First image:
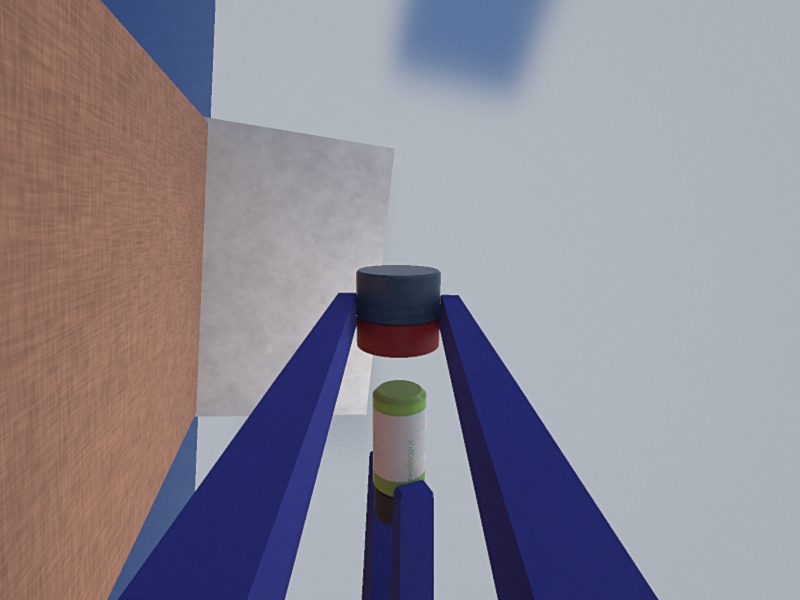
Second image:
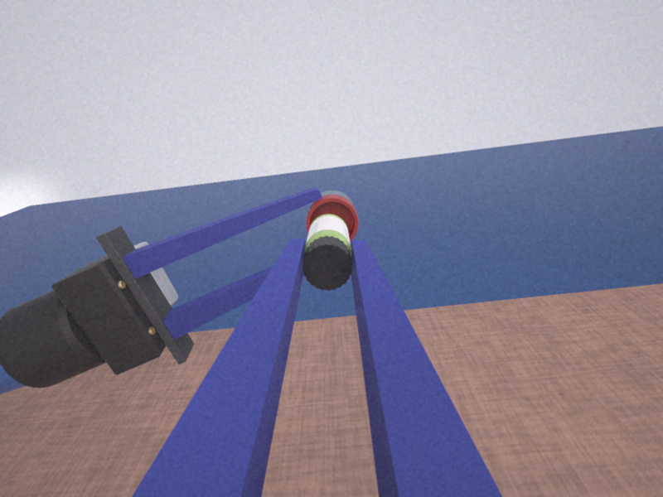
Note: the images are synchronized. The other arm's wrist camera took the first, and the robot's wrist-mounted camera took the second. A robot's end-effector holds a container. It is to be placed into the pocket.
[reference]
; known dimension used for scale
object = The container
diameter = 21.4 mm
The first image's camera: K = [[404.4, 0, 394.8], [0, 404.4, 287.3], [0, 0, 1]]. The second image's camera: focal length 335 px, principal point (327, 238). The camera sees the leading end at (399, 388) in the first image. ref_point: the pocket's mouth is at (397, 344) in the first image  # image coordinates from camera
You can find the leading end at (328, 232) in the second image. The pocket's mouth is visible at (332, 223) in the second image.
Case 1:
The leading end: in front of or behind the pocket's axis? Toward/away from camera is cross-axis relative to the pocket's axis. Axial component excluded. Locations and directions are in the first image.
In front

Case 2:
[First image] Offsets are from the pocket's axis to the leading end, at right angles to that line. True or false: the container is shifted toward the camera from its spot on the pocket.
True
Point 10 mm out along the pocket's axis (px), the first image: (397, 368)
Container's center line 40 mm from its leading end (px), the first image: (399, 480)
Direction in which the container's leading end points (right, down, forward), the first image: [0.00, -0.98, -0.18]
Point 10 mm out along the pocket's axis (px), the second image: (332, 228)
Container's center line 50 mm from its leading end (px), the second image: (327, 264)
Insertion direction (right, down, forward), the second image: [0.01, -0.30, 0.95]
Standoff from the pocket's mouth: 17.6 mm
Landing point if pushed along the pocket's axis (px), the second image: (328, 223)
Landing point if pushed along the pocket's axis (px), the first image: (399, 345)
